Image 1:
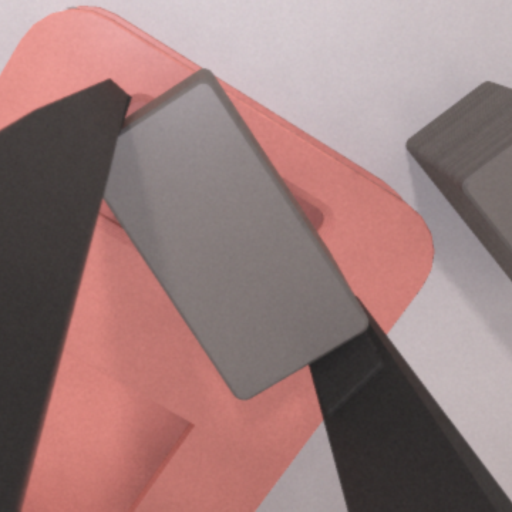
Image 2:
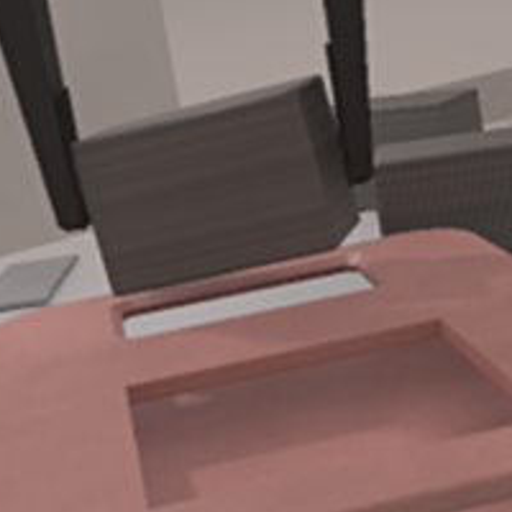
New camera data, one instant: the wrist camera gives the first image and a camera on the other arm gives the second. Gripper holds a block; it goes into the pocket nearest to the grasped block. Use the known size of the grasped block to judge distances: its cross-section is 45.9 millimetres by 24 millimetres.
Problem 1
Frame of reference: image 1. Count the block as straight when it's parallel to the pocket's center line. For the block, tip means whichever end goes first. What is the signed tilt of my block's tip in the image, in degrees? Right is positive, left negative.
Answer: 2.0°

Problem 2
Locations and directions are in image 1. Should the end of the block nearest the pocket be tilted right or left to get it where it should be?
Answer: left

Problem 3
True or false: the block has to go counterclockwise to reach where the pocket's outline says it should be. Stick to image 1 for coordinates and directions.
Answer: True.

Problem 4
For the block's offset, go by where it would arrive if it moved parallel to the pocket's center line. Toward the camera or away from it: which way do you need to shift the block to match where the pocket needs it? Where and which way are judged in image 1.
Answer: Away

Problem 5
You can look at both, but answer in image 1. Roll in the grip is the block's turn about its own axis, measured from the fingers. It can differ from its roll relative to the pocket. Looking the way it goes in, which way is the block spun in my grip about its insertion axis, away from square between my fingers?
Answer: Clockwise

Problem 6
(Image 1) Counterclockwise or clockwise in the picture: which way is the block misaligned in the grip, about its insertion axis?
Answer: clockwise

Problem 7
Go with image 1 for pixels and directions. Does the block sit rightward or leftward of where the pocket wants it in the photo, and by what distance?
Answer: Rightward, 4 mm

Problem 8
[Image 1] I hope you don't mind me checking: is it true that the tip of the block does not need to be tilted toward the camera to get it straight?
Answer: No

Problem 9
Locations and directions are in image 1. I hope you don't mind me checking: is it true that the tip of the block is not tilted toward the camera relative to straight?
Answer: Yes

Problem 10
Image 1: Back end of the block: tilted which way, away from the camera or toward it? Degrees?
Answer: Toward the camera, 5.5°
